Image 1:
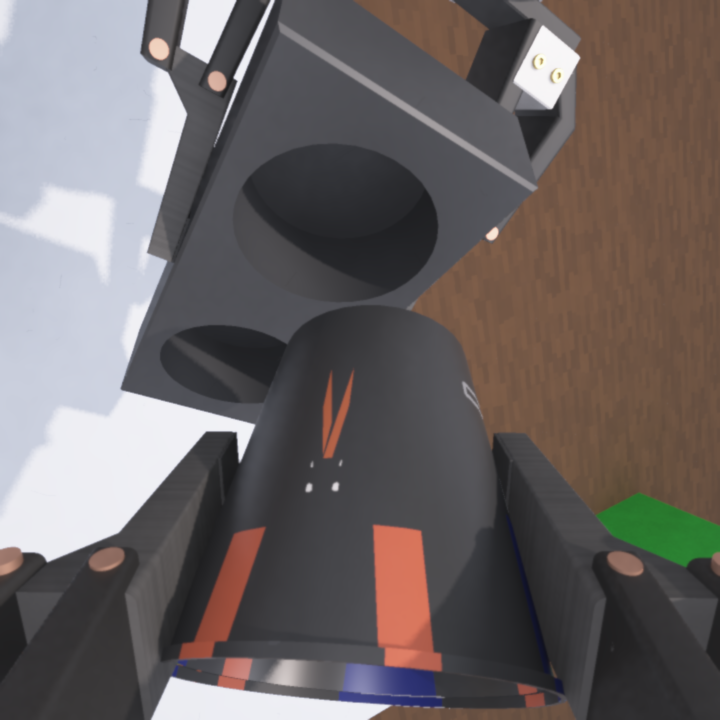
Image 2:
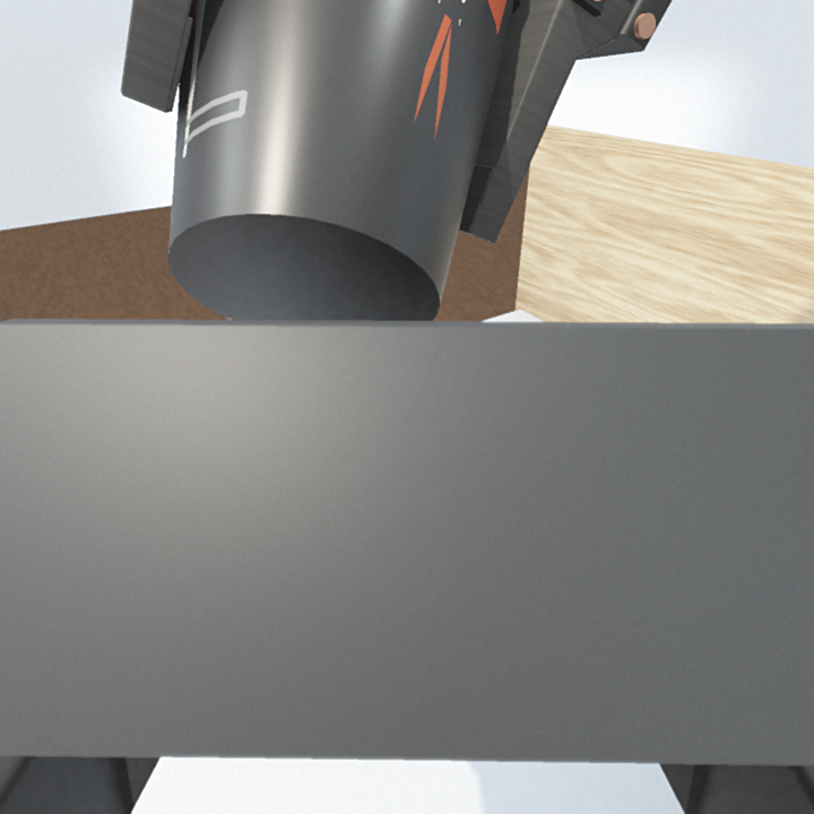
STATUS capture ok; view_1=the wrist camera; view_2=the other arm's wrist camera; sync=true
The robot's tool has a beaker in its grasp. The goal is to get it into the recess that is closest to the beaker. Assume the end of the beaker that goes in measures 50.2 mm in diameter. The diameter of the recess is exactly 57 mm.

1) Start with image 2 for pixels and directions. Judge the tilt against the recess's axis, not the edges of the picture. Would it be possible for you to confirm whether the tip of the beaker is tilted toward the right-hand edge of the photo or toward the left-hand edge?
It is tilted toward the left-hand edge.
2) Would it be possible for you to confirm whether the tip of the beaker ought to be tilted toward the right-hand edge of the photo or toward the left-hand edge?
It ought to be tilted toward the right-hand edge.
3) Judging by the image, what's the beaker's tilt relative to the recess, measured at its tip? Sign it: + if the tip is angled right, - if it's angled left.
-5°
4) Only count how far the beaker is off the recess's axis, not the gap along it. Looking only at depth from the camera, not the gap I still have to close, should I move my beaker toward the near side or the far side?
Toward the near side.
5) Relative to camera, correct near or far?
Near
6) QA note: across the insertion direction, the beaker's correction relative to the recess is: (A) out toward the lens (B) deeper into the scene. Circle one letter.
A
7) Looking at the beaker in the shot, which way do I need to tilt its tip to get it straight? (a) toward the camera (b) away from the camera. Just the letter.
a
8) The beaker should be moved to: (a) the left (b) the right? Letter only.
b
